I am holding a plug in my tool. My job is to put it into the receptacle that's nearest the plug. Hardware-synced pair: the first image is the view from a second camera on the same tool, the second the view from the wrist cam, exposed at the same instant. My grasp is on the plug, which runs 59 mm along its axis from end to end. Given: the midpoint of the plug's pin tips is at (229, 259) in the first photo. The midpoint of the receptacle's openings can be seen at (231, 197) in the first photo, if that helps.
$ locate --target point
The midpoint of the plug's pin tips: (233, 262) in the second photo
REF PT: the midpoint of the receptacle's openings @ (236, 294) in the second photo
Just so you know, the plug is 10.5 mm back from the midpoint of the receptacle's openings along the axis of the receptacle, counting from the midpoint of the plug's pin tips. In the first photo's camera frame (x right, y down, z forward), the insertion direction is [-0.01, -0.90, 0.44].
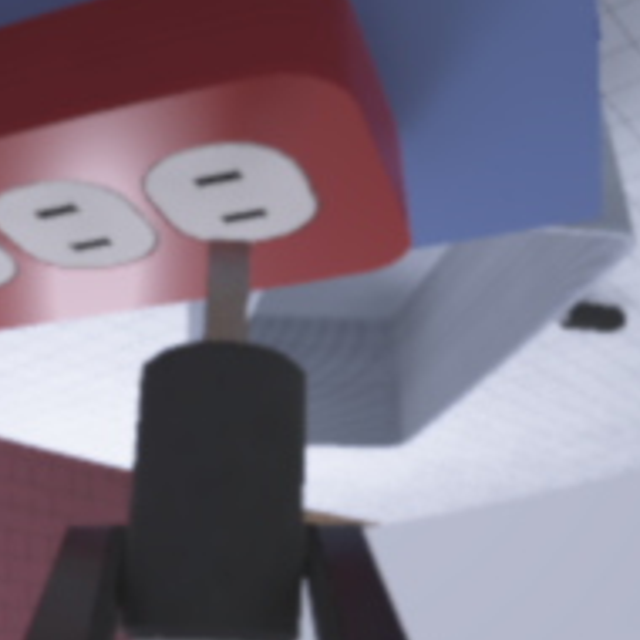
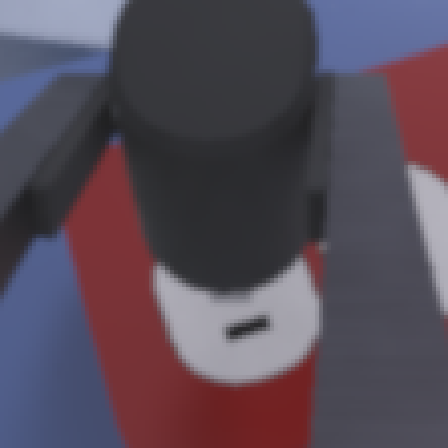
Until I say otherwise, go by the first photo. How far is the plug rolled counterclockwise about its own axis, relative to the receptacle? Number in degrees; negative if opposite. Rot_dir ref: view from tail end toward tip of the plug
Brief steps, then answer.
Across its tip, its midline runs from (208, 258) to (249, 260)
Matched to the receptacle, that would run from (210, 261) to (248, 256)
So it's rolled about 20° clockwise
Answer: -20

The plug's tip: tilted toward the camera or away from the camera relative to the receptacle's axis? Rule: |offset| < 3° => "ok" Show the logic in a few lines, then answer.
If it were straight, the plug would be seen about 64° from end-on
It's seen about 63° from end-on
Its tail end leans 64 - 63 = 1° toward the camera, so its tip points away from the camera
Answer: ok

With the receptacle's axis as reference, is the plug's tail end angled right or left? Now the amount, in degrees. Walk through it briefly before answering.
Tip at (229, 259)
50 mm back along its center line: (213, 582)
If it were straight, that would be at (234, 584)
The difference has a component of 20.9 px left
At about 7.27 px/mm, that's 20.9 / 7.27 = 2.9 mm
Its tail end leans asin(2.9 / 50) = 3° that way, so its tip points right
Answer: Left, 3°
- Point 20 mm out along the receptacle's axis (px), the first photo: (234, 313)
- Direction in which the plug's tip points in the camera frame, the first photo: [0.05, -0.89, 0.45]
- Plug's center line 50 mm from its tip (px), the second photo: (216, 88)
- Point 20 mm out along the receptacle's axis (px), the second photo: (222, 240)
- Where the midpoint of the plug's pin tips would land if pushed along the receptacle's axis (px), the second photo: (240, 289)
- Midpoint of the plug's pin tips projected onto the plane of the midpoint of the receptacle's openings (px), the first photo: (227, 200)
